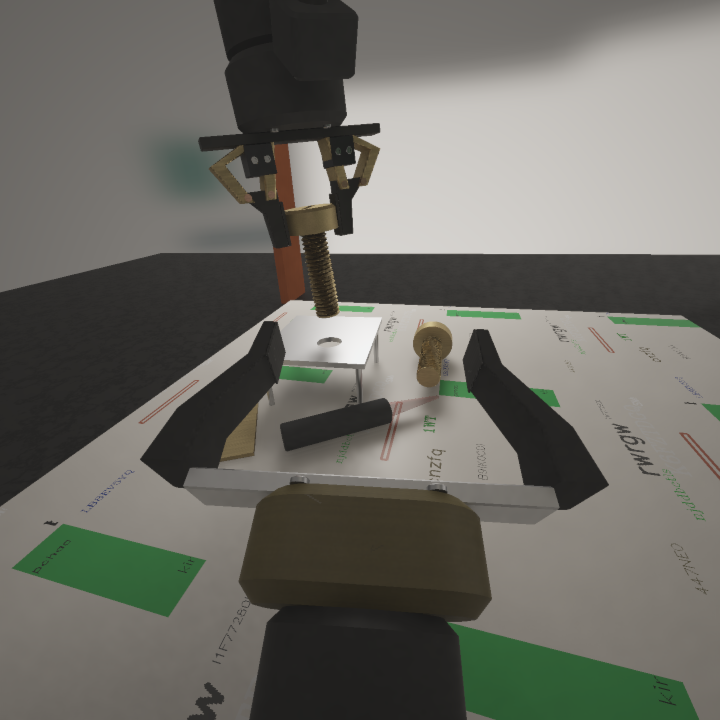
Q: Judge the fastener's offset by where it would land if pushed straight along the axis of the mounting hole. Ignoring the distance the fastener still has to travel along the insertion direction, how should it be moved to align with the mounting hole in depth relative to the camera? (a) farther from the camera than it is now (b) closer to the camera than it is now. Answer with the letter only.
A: b
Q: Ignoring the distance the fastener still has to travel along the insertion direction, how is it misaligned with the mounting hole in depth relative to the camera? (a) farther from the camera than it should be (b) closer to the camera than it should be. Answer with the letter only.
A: a
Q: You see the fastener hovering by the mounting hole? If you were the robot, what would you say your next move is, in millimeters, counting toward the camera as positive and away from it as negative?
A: +7.3 mm
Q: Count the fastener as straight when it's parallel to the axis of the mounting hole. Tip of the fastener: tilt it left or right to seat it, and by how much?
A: Left by 5.2°
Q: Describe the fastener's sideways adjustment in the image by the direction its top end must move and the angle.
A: Right, 5.2°
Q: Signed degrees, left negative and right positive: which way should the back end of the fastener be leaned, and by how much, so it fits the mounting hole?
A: +5.2°
